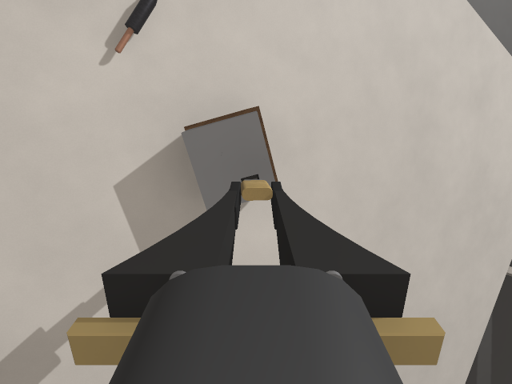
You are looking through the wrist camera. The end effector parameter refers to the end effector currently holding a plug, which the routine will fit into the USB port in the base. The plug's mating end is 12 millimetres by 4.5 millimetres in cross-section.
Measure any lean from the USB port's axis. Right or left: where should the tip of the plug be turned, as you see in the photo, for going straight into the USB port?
right
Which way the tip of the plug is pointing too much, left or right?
It points too much to the left.
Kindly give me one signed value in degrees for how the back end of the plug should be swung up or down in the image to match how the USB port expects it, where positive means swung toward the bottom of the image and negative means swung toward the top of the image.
+6°
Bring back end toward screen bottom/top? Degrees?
Toward screen bottom, 6°
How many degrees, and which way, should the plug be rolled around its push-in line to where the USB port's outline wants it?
15° counterclockwise.
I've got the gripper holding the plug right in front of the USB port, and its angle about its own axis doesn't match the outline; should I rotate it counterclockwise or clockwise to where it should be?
Rotate it 15° counterclockwise.
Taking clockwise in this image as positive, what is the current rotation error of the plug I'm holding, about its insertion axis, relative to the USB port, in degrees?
+15°
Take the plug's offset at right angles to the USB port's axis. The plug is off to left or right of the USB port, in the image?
Right
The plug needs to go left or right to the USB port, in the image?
Left
